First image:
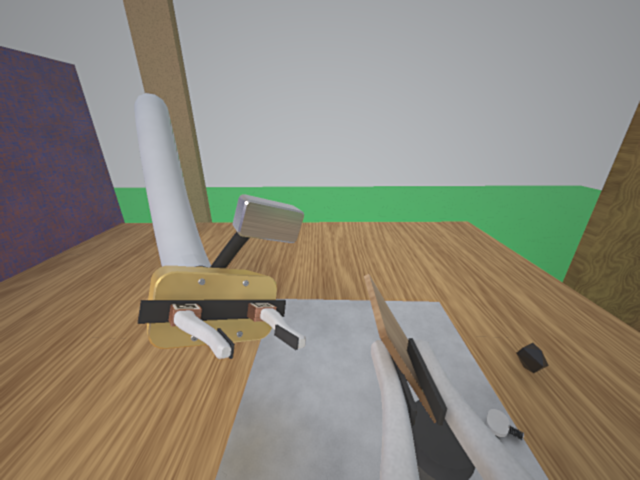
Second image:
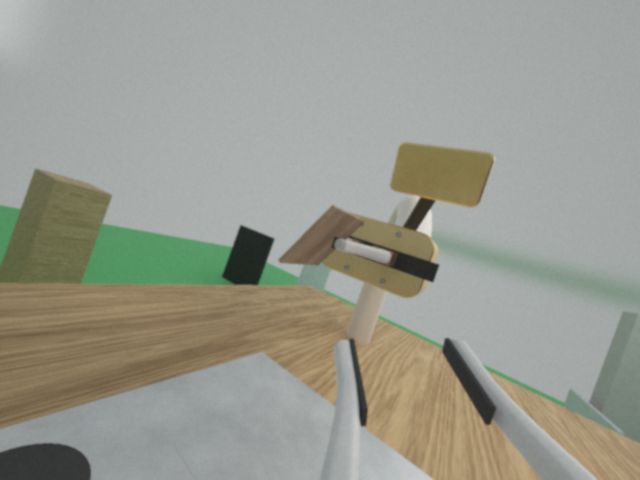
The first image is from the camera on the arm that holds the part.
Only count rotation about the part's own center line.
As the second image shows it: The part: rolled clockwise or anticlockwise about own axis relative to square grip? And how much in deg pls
clockwise, 31 degrees
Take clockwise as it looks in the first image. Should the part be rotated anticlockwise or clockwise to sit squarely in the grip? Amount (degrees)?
clockwise, 31 degrees
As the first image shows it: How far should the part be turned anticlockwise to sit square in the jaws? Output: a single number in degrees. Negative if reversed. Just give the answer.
-31
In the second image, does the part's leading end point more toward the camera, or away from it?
toward
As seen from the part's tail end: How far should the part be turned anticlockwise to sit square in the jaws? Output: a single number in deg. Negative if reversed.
-31
